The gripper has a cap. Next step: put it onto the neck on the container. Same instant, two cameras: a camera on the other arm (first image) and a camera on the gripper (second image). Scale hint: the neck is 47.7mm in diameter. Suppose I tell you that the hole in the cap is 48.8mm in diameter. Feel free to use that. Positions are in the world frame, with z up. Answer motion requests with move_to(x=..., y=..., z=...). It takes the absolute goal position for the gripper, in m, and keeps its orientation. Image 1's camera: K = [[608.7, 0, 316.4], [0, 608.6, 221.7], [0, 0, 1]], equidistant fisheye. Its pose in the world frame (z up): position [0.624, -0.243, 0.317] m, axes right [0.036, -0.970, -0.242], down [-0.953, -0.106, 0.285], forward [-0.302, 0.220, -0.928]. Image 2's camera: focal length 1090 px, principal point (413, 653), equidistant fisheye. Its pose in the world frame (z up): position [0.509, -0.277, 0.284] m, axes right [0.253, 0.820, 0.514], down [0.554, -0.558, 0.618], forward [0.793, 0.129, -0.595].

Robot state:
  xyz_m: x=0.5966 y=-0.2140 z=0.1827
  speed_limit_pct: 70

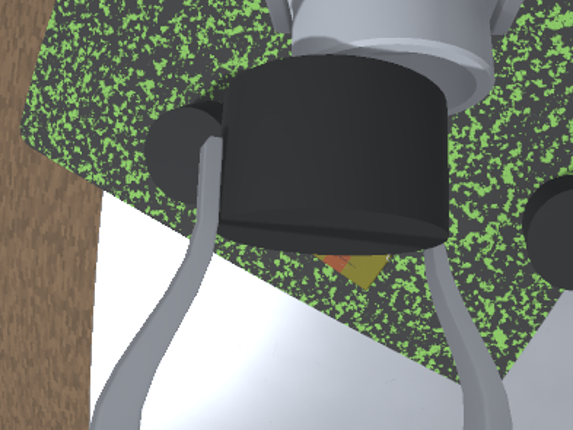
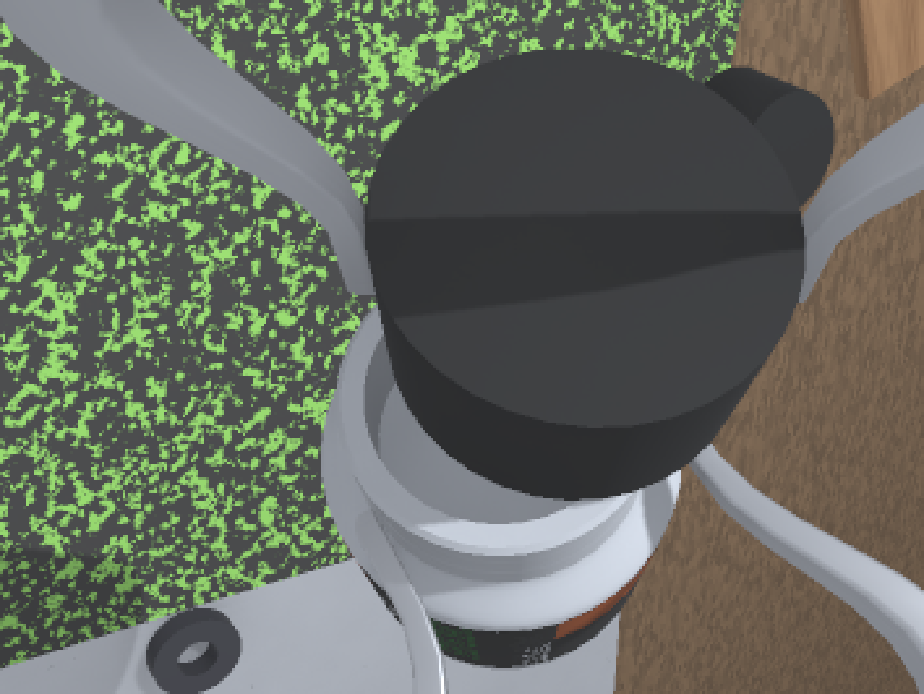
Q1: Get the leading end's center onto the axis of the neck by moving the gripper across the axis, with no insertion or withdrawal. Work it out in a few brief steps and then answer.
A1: Now at x=0.5966 y=-0.2140 z=0.1827
Move by x=0.0023 y=-0.0137 z=0.0006
x: 0.5966 + 0.0023 = 0.5989
y: -0.2140 - 0.0137 = -0.2277
z: 0.1827 + 0.0006 = 0.1833
So: move_to(x=0.5989, y=-0.2277, z=0.1833)
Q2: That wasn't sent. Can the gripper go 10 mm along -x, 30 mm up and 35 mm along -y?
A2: move_to(x=0.5866, y=-0.2490, z=0.2127)
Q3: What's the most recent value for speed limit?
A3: 70%
